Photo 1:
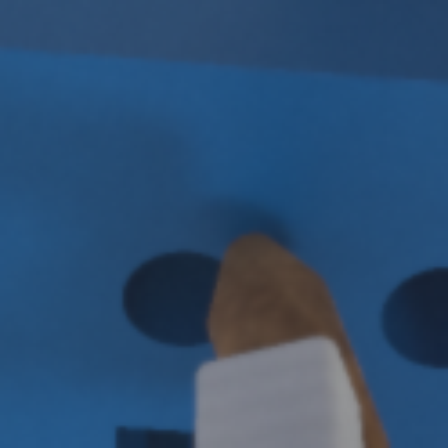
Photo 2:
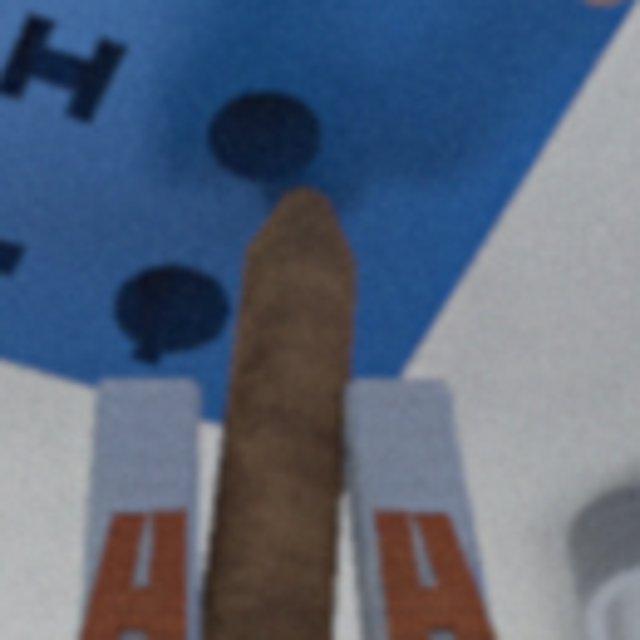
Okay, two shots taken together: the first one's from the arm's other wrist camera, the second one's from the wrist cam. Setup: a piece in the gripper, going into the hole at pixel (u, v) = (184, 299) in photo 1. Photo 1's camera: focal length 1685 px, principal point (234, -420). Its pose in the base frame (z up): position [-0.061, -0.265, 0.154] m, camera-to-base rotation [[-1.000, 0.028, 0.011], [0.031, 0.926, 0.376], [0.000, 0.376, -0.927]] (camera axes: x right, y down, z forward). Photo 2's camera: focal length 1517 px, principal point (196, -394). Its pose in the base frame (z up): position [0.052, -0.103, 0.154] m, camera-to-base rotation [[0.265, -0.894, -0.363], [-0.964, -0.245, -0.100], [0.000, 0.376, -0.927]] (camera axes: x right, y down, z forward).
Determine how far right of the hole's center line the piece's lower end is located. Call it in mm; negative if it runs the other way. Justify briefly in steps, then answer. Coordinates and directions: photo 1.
Leading end at (248, 252), hole at (184, 299)
Gap along the axis ≈ 0.8 mm
Pushed straight in, it lands at (248, 246)
Its miss has a component of 63.6 px right
Scale that way ≈ 10.38 px/mm
Offset = 63.6 / 10.38 = 6.1 mm
Final answer: +6.1
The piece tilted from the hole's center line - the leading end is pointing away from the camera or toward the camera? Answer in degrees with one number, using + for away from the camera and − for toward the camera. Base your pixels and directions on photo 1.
-4
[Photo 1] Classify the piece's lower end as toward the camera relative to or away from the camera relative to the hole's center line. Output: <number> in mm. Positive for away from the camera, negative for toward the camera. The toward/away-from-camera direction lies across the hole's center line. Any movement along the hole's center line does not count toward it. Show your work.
Photo 1: leading end at (248, 252), hole at (184, 299)
Photo 2: leading end at (306, 201), hole at (264, 136)
Let g be the gap along the axis, d the offset away from photo 1's camera, and s the offset to the right in photo 1
s ≈ 6.1 mm
In photo 1 it looks -4.3 mm out along the axis: 0.71 g + 0.7 d - 0.02 s = -4.3
In photo 2 it looks 6.7 mm out along the axis: 0.66 g - 0.28 d + 0.7 s = 6.7
Solving: g = 0.8 mm, d = -6.8 mm
Final answer: -6.8
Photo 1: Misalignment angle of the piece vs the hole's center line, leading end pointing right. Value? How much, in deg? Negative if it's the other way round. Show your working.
Leading end at (248, 252)
10 mm back along its center line: (278, 338)
If it were straight, that would be at (249, 335)
The difference has a component of 29.4 px right
At about 11.13 px/mm, that's 29.4 / 11.13 = 2.6 mm
Its back end leans asin(2.6 / 10) = 15° that way, so its leading end points left
Final answer: -15
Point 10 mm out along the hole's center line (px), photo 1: (181, 383)
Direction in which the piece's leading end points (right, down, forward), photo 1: [-0.26, -0.43, 0.87]
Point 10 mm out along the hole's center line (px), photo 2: (268, 208)
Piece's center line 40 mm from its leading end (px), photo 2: (265, 625)
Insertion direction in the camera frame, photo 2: [0.00, -0.38, 0.93]
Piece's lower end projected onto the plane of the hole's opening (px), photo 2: (306, 196)
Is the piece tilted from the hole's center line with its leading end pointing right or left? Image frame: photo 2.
Right
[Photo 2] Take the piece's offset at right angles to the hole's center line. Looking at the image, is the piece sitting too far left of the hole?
No
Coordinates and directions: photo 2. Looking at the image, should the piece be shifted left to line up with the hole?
Yes
